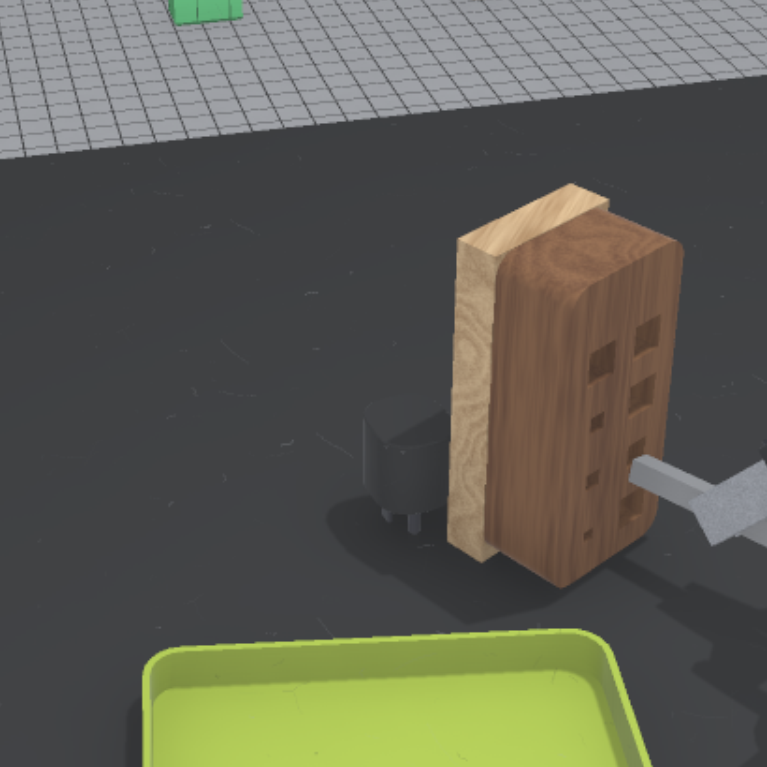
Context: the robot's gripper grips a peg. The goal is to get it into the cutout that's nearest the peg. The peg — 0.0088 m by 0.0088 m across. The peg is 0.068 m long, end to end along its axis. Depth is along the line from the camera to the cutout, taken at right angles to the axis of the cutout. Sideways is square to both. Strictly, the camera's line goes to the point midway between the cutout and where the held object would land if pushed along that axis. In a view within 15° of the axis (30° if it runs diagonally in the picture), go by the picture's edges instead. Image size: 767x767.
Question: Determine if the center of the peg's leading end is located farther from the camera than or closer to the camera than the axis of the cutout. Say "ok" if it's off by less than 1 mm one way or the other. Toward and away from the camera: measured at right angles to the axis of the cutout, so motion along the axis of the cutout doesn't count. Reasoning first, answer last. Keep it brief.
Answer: Tip at (637, 467), cutout at (636, 452)
Gap along the axis ≈ 0.5 mm
Pushed straight in, it lands at (636, 467)
Its miss has a component of 6.7 px farther from the camera
Scale that way ≈ 1.33 px/mm
Offset = 6.7 / 1.33 = 5.0 mm
So: Farther
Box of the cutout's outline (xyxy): [626, 435, 646, 469]
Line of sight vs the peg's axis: 63°
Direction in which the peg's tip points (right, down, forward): [-0.66, -0.30, 0.69]
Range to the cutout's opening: 68.2 cm
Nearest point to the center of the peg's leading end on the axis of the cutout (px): (637, 453)
